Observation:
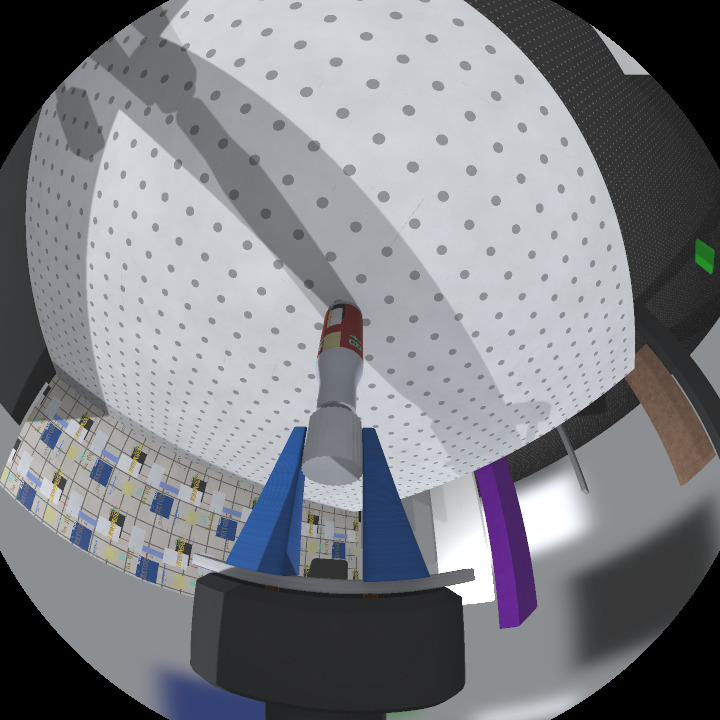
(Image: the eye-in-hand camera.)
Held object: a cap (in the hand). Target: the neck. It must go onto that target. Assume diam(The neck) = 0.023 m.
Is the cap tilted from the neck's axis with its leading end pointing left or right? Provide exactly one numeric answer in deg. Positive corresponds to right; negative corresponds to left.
0
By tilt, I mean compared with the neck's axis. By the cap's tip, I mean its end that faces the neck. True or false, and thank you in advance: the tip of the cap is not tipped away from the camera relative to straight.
False
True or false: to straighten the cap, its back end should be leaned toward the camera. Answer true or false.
false
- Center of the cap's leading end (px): (334, 424)
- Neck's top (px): (335, 412)
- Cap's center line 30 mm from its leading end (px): (332, 472)
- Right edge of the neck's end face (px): (355, 414)
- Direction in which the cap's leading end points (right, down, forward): [-0.02, -0.57, 0.82]
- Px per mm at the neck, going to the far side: 1.0
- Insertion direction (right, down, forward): [0.00, -0.68, 0.73]
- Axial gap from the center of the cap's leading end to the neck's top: 8.2 mm
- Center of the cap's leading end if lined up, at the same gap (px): (335, 424)
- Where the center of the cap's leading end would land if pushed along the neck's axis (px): (335, 412)
